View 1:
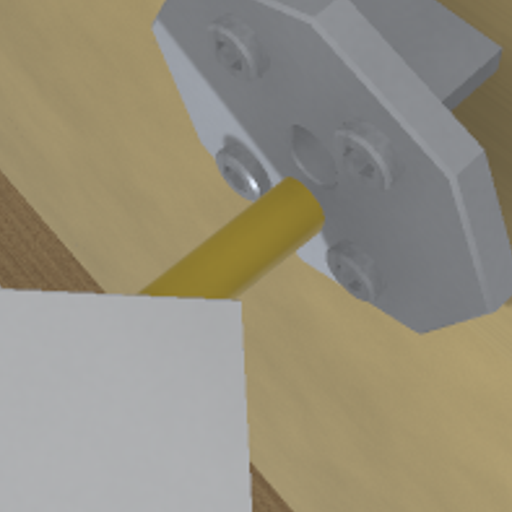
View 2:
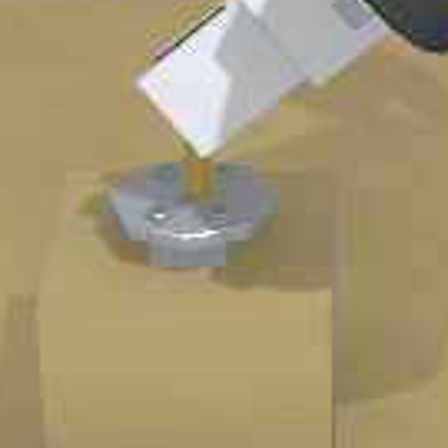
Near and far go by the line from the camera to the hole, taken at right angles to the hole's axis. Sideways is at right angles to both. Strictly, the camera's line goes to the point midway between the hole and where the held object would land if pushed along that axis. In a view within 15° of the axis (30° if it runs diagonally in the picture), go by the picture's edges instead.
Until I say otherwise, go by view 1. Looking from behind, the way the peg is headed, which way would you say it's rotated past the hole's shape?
Clockwise.
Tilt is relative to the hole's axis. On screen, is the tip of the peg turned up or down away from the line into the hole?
down
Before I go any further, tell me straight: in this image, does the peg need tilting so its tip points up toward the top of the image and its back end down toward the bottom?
Yes
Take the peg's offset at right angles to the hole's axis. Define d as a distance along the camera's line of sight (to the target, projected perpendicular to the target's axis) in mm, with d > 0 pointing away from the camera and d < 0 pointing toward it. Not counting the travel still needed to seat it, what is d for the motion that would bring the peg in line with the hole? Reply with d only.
-3
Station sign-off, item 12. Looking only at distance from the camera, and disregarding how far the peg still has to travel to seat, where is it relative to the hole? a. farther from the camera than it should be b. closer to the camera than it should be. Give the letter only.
a
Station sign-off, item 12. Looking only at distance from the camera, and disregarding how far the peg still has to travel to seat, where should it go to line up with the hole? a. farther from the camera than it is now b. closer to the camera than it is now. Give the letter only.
b
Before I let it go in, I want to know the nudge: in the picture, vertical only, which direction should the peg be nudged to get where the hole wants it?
Up
